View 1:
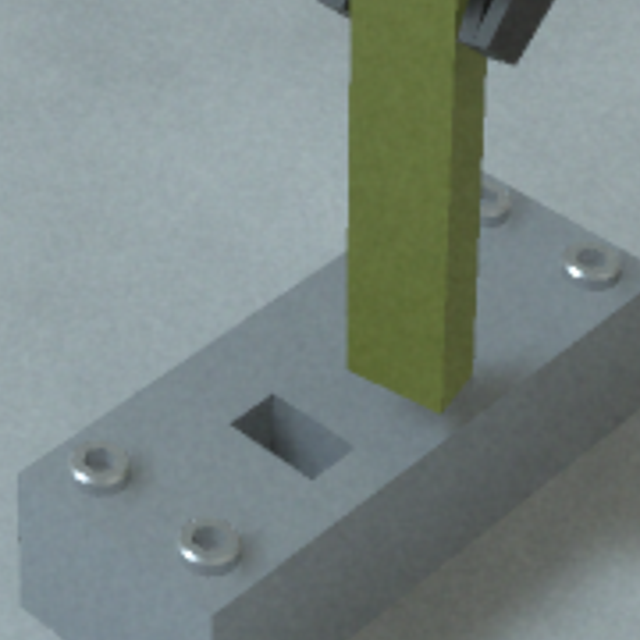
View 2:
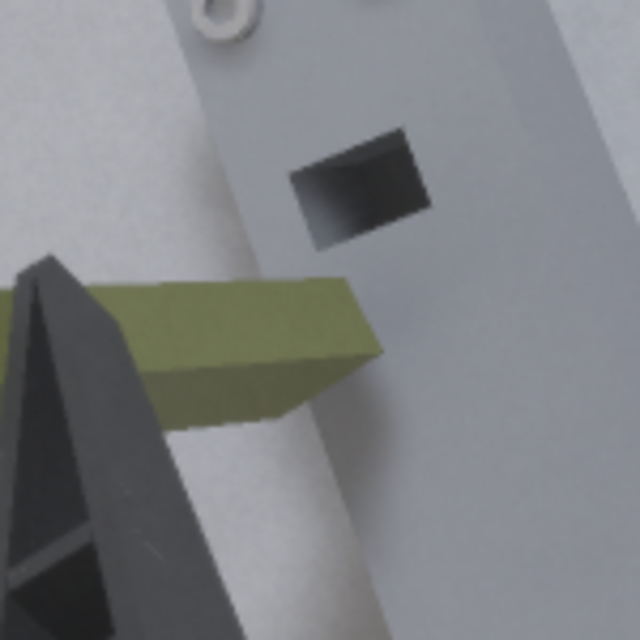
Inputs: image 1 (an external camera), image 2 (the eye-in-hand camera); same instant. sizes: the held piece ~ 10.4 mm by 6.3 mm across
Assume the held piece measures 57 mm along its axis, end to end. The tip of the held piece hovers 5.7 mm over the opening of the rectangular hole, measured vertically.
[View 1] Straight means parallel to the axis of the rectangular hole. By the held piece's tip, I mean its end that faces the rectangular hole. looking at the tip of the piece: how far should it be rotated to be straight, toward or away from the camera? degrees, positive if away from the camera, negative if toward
-5°

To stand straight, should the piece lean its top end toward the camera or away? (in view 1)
away
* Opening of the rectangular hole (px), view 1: (292, 436)
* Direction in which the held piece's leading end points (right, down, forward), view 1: [0.08, 0.84, 0.54]

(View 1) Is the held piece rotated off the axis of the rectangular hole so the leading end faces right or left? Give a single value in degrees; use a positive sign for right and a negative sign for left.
2

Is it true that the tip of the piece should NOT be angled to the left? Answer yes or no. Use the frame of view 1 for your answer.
no
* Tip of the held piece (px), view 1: (409, 371)

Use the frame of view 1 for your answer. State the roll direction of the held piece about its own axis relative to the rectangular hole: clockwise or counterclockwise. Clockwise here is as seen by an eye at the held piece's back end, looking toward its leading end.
Counterclockwise

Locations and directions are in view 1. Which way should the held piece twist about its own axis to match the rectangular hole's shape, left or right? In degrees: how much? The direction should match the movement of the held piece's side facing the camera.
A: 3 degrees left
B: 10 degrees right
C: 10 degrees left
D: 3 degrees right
C
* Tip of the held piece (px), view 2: (312, 348)
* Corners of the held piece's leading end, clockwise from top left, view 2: (242, 344), (345, 277), (384, 352), (278, 419)
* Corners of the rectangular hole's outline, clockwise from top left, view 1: (229, 424), (273, 393), (356, 447), (312, 480)
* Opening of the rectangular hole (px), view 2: (359, 190)
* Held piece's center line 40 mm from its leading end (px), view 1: (418, 56)
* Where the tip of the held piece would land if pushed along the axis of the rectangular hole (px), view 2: (342, 339)
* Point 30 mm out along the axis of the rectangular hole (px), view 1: (305, 189)

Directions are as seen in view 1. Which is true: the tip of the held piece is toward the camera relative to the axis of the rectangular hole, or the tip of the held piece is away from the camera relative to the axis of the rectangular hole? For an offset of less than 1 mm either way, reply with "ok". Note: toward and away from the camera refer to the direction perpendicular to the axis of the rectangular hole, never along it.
Away

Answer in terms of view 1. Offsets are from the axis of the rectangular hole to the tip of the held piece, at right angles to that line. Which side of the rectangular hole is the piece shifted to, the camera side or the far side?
The far side, 4 mm.
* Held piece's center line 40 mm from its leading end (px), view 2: (24, 369)
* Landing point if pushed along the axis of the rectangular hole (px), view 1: (405, 417)
